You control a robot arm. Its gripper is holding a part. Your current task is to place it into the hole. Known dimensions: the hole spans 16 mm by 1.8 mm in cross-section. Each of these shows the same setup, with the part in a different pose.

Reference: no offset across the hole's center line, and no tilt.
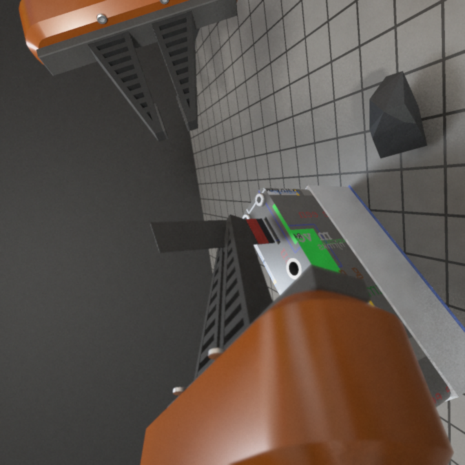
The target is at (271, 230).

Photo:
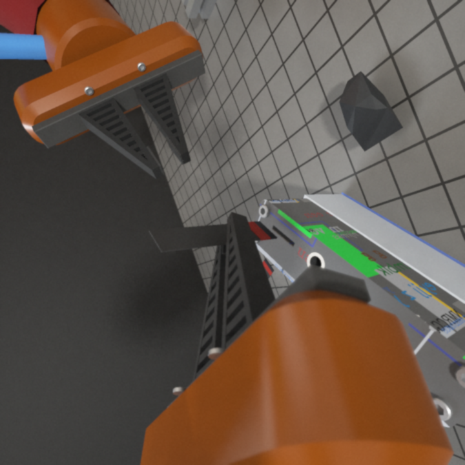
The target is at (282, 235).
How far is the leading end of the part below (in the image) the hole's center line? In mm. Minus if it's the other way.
-3.8

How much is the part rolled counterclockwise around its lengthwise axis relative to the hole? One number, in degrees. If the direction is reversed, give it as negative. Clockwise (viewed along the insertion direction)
0

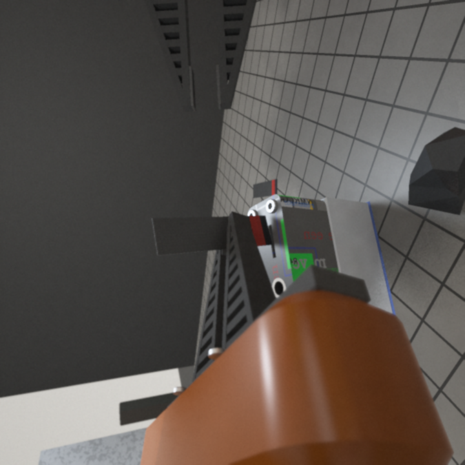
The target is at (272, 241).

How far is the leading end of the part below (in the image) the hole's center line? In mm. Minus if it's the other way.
-5.4

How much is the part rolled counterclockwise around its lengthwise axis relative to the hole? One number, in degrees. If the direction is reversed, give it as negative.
2

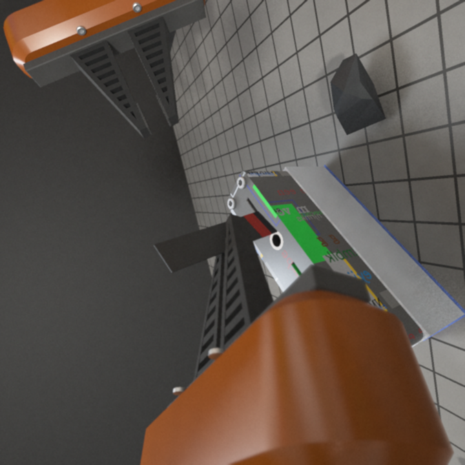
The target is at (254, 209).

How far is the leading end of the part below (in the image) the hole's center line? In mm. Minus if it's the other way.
7.1

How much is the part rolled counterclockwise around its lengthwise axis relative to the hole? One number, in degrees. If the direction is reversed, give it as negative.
3

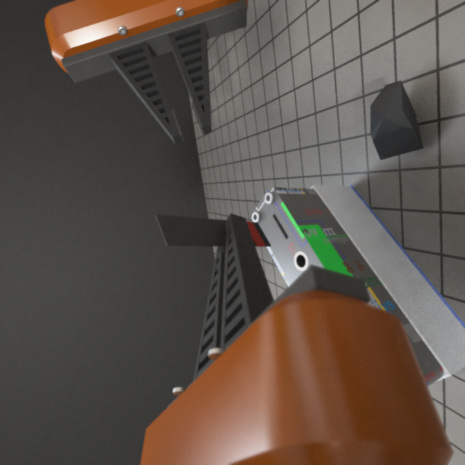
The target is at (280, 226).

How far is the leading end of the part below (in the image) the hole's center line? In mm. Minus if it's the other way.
3.6

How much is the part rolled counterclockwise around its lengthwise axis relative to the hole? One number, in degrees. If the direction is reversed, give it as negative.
0
